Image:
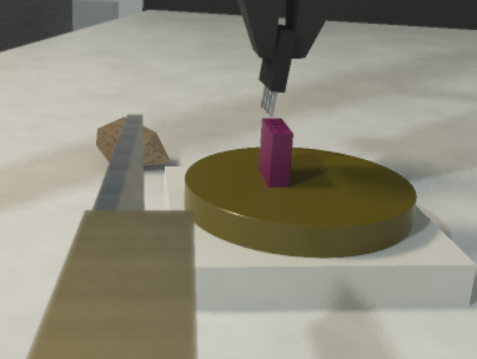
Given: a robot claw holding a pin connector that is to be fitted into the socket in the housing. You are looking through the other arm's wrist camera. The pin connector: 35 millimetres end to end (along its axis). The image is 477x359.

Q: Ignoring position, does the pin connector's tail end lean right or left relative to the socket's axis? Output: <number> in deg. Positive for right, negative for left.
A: 7
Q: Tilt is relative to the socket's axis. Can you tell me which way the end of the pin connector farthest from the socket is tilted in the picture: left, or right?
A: Right
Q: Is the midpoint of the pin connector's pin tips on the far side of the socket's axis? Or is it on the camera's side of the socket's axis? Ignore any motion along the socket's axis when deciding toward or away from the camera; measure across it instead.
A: Far side
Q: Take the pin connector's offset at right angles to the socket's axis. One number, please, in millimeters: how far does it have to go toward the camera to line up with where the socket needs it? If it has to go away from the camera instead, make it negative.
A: +4.1 mm
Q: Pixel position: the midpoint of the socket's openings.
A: [277, 125]
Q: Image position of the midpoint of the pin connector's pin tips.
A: [266, 111]
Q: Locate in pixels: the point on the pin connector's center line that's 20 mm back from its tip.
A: [275, 64]
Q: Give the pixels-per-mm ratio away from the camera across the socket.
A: 0.6
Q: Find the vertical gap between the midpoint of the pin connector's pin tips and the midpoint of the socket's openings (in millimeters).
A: 4.7
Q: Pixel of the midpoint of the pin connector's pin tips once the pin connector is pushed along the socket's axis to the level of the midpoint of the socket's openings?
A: [265, 122]
